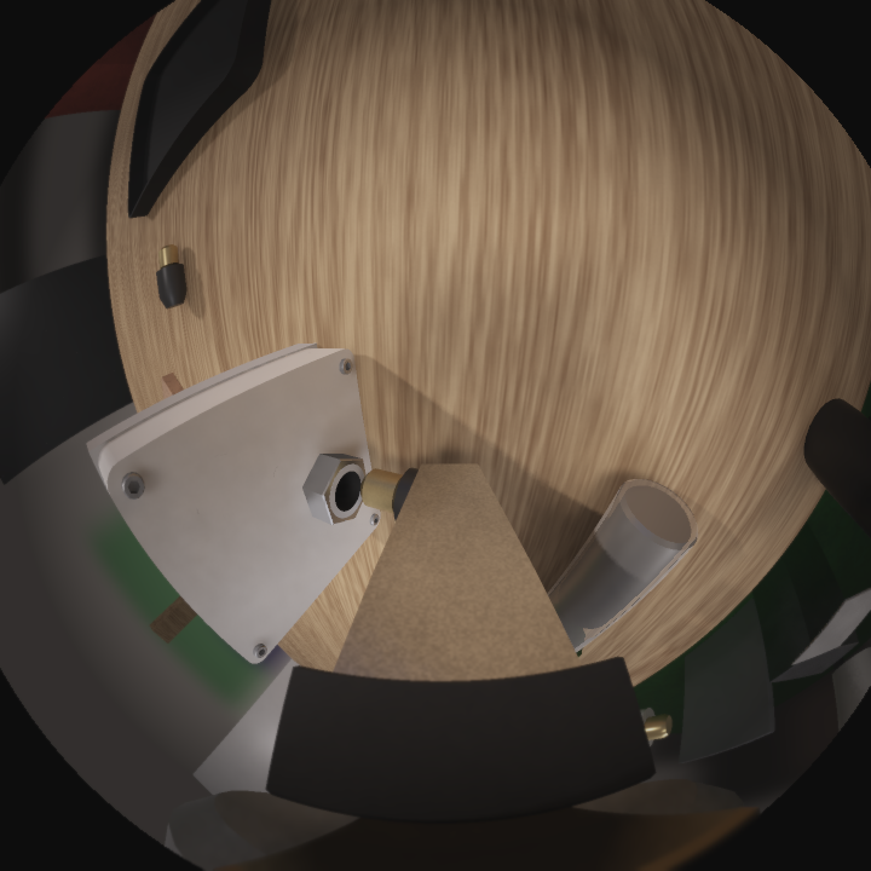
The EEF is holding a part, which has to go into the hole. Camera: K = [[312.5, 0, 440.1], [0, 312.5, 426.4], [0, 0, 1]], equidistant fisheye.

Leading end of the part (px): [367, 486]
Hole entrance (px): [348, 491]
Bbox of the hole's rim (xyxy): [334, 471, 360, 511]
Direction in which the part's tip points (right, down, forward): [-0.94, -0.15, 0.29]
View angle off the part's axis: 62 deg
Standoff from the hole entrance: 3 mm
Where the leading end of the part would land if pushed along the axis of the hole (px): [360, 484]

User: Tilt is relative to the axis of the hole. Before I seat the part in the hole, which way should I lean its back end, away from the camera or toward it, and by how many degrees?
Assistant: Toward the camera, by 5 degrees.

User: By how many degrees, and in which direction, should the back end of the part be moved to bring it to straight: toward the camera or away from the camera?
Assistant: 5°, toward the camera

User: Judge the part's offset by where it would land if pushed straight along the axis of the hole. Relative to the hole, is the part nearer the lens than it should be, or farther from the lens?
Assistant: Farther

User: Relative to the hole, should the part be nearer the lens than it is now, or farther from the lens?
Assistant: Nearer

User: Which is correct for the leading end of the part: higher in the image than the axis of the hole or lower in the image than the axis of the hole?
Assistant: Higher
